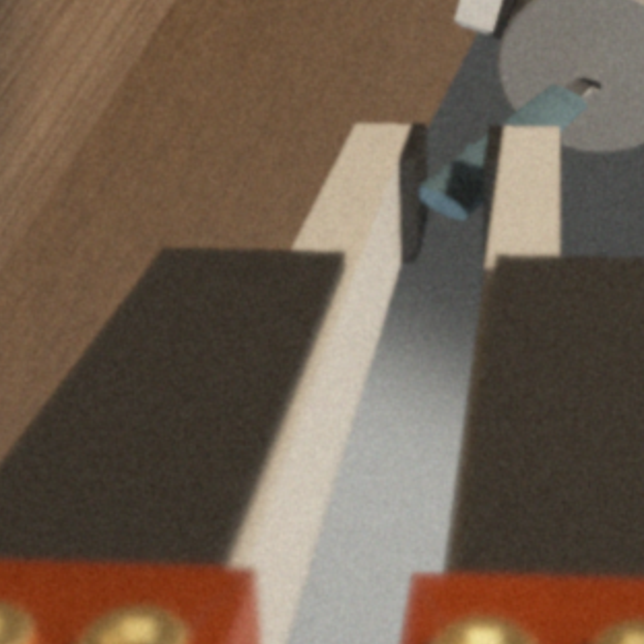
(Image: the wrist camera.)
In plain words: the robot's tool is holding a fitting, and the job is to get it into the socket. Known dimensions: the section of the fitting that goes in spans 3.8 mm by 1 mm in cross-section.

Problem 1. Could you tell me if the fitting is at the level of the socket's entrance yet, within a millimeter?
Yes
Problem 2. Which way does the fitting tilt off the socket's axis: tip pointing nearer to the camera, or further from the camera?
Further
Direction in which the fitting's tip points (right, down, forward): [0.29, -0.27, 0.92]
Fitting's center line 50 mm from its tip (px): (492, 160)
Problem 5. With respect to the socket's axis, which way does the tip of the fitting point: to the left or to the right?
Right
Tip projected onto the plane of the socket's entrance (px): (583, 83)
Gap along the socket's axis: 0.5 mm
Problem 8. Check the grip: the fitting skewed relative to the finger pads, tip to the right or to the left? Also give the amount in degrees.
Right, 15°
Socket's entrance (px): (589, 83)
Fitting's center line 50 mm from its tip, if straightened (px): (533, 273)
